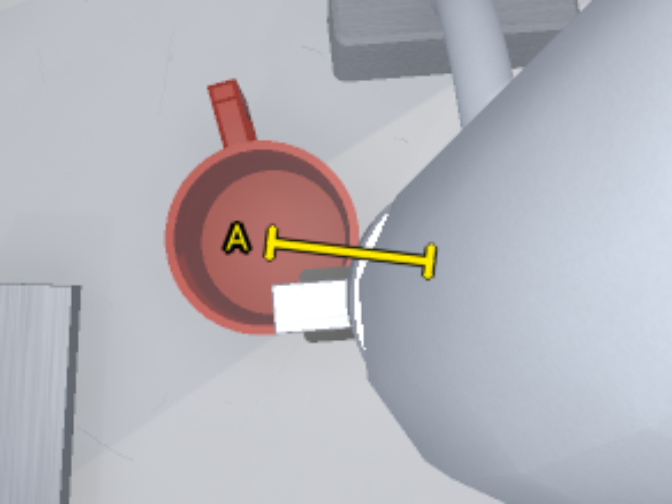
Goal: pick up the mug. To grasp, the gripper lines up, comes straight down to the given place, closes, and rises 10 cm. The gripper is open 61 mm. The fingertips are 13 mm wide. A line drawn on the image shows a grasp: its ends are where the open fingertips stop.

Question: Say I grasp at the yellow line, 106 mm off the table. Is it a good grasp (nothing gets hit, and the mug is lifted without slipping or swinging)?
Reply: No
